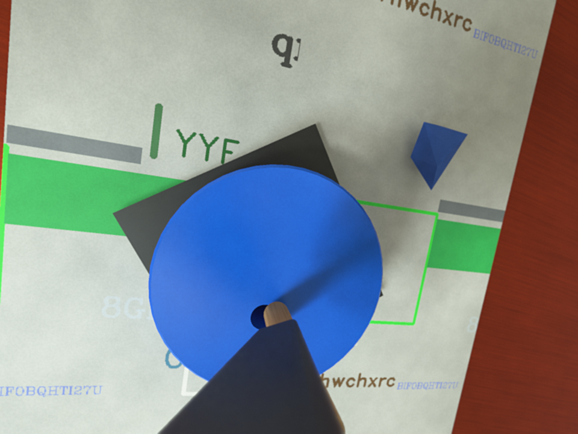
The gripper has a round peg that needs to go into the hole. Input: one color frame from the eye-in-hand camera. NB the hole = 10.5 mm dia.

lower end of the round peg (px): (276,313)
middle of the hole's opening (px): (263,317)
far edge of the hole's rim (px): (267,328)
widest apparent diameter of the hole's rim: 27 px
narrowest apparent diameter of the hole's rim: 24 px
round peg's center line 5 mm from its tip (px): (277,318)
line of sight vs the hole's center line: 28.8 degrees
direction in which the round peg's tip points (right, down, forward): [-0.18, -0.02, 0.98]

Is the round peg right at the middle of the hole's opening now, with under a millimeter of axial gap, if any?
yes
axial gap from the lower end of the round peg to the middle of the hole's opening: 0.8 mm
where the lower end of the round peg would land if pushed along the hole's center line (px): (275,313)
